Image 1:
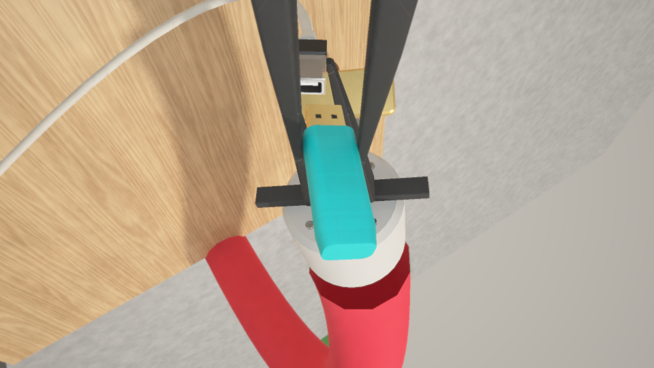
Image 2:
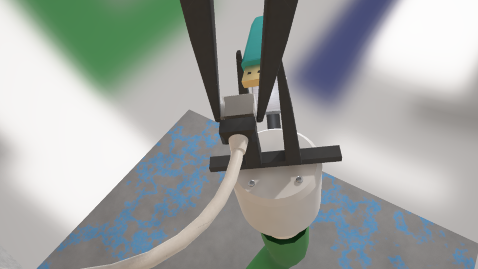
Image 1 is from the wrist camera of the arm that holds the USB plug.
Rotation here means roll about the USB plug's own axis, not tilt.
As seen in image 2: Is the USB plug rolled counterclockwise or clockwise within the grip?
Counterclockwise

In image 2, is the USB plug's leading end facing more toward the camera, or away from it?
Toward

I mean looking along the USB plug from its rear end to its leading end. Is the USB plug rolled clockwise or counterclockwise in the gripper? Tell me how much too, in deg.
Clockwise, 10 deg

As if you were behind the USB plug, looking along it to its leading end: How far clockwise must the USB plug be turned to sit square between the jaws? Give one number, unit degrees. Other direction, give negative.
-10
